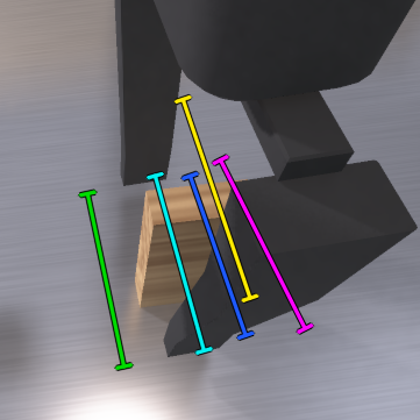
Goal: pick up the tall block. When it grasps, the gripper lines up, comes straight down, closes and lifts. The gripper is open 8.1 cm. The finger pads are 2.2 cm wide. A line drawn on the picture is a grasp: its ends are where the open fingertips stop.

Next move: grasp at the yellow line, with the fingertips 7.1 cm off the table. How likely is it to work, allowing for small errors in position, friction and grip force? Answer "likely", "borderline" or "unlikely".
unlikely
